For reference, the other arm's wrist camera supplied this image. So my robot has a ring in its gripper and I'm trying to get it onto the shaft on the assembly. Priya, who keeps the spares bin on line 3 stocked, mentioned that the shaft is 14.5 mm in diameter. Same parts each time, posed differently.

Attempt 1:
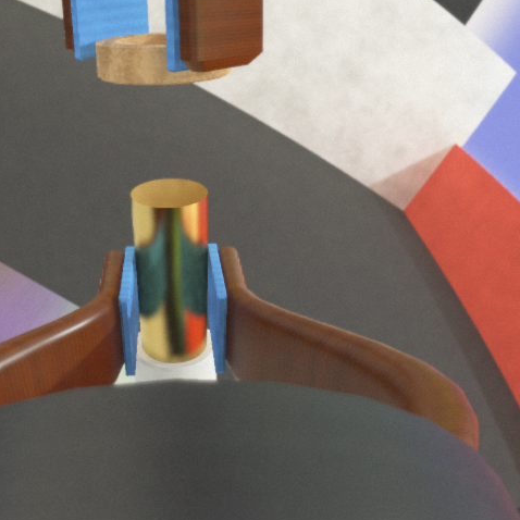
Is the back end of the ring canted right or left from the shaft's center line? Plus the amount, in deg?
0°

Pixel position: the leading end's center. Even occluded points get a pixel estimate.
(164, 72)

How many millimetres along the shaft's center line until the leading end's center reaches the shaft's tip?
22.9 mm

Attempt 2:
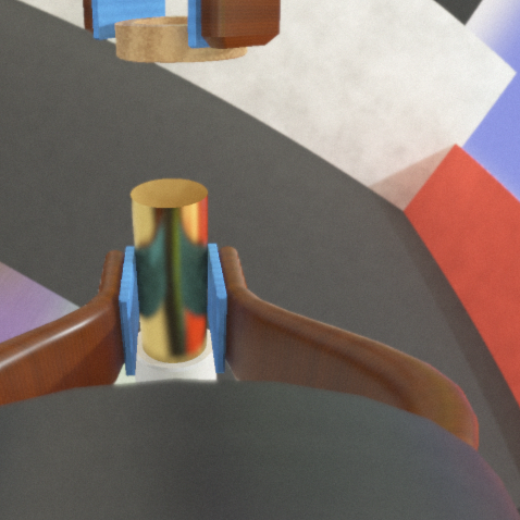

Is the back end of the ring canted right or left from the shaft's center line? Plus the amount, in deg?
0°

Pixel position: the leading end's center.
(182, 53)

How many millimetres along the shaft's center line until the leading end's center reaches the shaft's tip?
25.8 mm

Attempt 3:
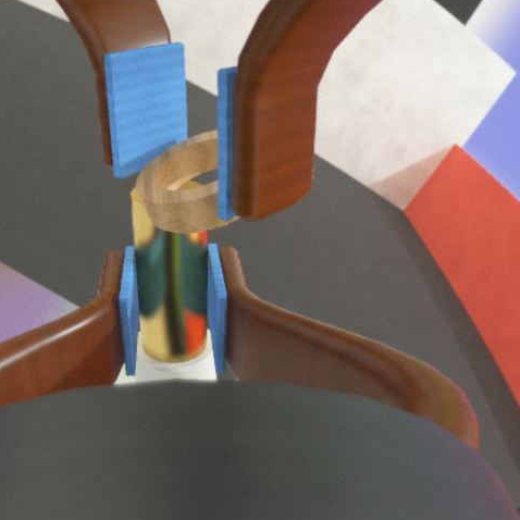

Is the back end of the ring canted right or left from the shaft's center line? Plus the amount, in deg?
19° left

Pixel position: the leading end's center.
(212, 192)

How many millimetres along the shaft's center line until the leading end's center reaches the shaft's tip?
4.0 mm

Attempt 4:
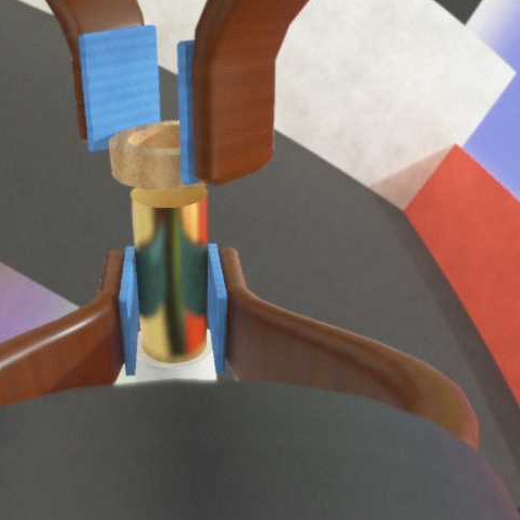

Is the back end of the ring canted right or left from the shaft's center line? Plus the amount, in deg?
2° left

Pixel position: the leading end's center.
(176, 167)

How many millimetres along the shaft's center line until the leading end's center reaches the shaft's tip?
6.2 mm

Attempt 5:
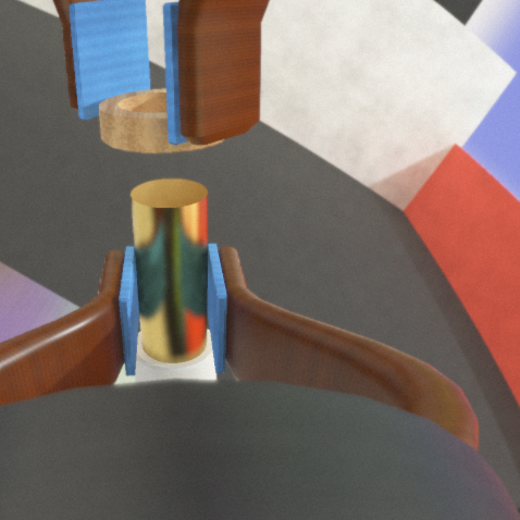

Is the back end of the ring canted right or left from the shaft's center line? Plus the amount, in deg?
0°

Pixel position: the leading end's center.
(165, 133)

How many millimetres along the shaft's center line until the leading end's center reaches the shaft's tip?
11.6 mm
